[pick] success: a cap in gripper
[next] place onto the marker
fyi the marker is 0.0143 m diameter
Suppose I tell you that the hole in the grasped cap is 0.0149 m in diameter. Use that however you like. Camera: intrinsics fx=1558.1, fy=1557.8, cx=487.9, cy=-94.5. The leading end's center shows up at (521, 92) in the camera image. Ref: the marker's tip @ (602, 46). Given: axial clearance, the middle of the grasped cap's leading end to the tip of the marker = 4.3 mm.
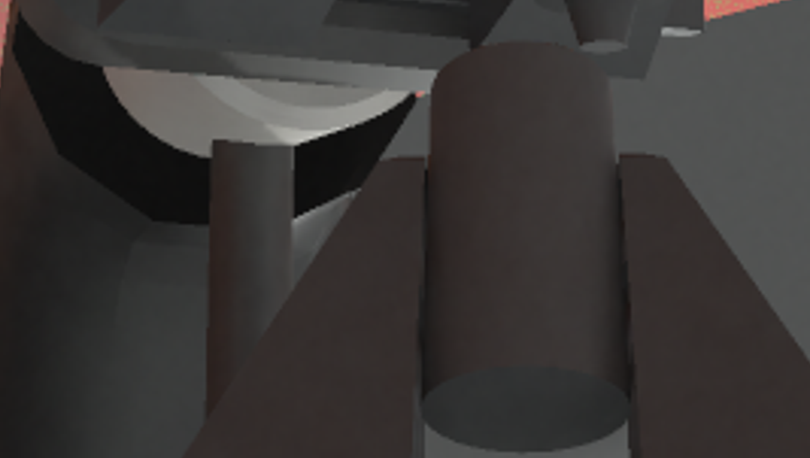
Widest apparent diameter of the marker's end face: 45 px
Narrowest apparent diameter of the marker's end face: 12 px
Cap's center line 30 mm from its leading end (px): (525, 403)
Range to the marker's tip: 14.7 cm
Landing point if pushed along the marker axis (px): (520, 47)
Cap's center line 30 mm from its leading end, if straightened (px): (528, 433)
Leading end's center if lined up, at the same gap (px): (604, 91)

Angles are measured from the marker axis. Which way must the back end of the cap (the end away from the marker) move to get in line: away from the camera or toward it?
Away from the camera

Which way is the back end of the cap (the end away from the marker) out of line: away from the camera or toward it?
Toward it

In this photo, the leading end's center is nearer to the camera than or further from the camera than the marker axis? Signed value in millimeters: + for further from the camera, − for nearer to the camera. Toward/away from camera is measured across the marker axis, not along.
-0.6

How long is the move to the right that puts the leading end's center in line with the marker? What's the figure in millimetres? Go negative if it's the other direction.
7.7
